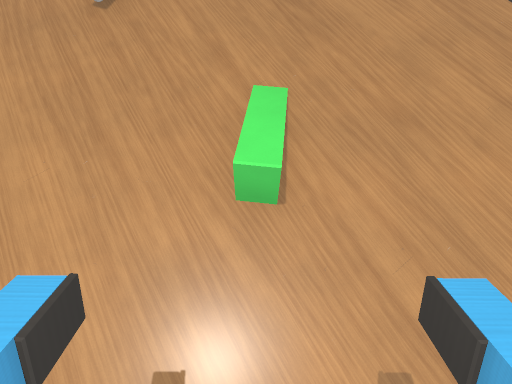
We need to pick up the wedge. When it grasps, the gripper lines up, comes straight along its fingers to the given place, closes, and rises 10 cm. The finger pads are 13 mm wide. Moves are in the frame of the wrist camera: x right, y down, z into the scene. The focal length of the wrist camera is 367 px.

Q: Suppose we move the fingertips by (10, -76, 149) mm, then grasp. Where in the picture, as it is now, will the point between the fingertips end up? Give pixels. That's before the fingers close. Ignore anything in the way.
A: (269, 114)

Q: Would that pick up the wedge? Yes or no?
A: Yes

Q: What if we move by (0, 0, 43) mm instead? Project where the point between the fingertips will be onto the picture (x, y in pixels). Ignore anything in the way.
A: (253, 262)

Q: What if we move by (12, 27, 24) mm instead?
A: (290, 362)

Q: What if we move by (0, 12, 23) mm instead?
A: (253, 313)
